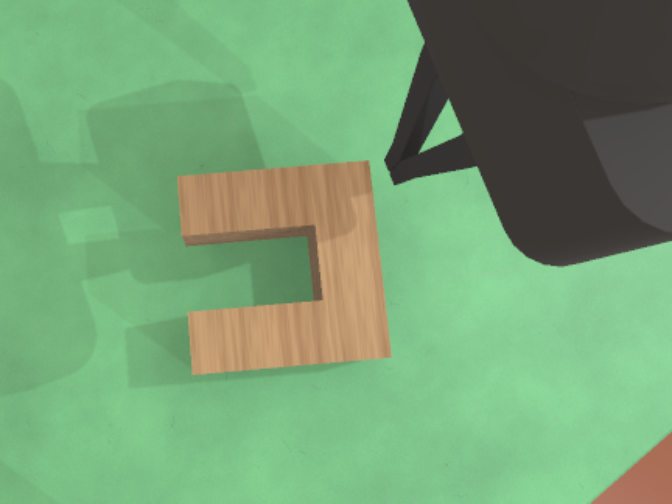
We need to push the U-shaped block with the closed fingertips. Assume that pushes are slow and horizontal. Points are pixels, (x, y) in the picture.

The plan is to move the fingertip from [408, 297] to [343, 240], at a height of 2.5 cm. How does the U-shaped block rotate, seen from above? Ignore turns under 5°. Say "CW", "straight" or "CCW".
CCW
